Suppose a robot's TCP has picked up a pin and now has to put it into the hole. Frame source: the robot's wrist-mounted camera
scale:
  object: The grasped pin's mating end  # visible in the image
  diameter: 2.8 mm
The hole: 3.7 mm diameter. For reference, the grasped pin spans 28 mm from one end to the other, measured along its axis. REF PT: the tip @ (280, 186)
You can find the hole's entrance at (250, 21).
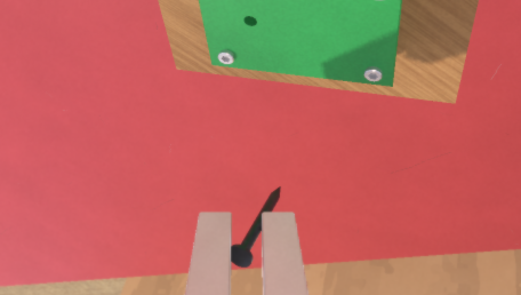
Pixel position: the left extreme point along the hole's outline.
(243, 19)
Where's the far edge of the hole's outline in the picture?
(249, 25)
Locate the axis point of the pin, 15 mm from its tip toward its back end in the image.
(259, 222)
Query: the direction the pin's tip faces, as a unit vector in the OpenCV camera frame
[0.39, -0.40, 0.83]
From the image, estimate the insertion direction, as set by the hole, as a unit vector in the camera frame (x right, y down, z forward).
[0.24, -0.70, 0.67]
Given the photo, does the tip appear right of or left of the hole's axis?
right
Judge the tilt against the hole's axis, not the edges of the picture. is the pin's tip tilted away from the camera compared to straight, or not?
yes
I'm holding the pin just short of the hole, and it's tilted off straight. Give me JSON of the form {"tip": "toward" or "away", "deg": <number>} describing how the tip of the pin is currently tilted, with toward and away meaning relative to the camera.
{"tip": "away", "deg": 18}
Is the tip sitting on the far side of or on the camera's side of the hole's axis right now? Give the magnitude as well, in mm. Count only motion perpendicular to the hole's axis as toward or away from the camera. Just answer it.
33.0 mm to the far side
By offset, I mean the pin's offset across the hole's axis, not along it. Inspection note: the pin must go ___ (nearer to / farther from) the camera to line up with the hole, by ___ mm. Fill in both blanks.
Nearer to, 33.0 mm
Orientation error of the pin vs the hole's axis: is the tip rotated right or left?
right
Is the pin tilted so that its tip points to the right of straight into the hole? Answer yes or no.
yes
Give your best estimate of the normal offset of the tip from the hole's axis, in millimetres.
38.6
